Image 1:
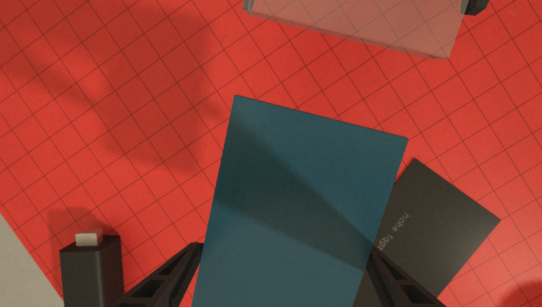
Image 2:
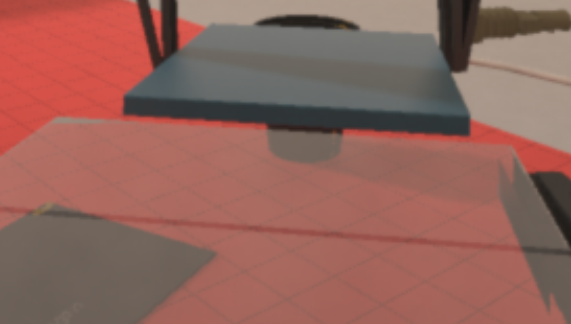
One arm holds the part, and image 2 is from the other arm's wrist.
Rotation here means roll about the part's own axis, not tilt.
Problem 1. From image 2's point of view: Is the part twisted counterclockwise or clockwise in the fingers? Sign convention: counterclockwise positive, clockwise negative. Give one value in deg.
-4
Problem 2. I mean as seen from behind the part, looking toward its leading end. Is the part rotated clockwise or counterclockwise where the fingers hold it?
Counterclockwise
